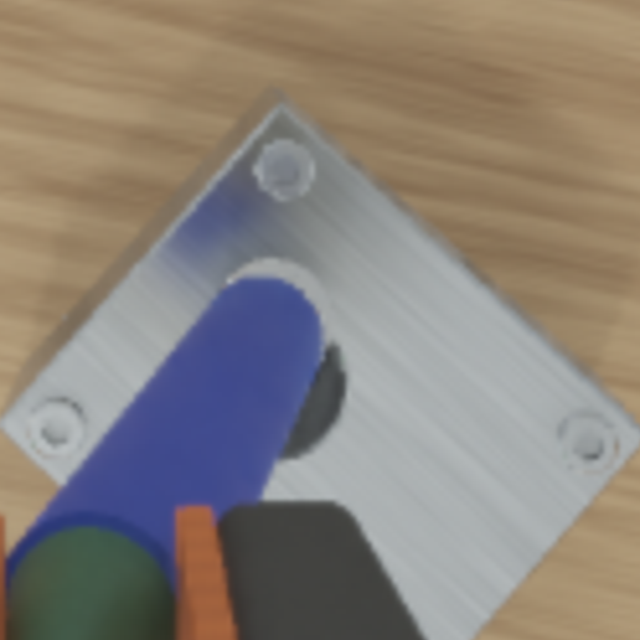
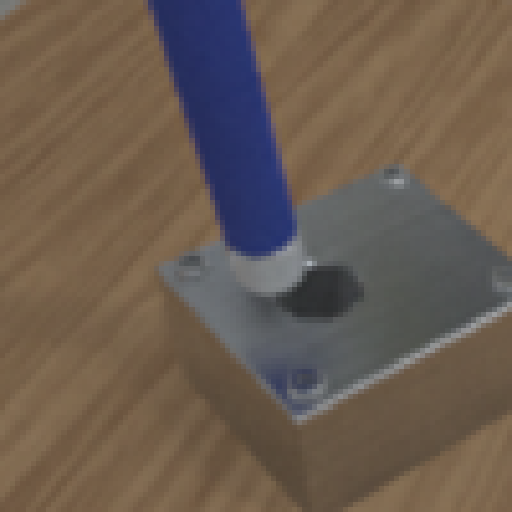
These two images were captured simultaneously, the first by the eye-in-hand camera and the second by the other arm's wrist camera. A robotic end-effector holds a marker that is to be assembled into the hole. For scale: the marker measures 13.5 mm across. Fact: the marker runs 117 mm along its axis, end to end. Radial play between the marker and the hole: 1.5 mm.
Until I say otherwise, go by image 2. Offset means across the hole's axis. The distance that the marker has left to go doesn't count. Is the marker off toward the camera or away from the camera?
away from the camera
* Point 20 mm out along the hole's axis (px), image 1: [282, 430]
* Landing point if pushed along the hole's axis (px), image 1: [274, 309]
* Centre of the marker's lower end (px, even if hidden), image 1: [275, 316]
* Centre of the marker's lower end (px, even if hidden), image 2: [271, 269]

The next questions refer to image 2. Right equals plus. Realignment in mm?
8.1 mm

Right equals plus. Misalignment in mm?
-8.1 mm
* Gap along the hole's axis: 4.0 mm
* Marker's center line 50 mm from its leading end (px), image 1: [208, 427]
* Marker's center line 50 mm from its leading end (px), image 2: [216, 74]

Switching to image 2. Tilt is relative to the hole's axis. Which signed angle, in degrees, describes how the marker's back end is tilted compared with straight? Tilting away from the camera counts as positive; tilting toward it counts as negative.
-8°

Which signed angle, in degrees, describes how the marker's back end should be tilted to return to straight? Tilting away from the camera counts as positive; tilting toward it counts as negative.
+8°
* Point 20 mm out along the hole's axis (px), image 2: [307, 210]
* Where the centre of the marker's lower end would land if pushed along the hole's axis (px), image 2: [274, 284]
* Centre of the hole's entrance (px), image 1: [276, 384]

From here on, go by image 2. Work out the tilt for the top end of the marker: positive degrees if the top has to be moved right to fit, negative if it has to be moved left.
+3°

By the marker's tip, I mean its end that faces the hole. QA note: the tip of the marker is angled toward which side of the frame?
Right
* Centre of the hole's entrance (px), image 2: [318, 289]
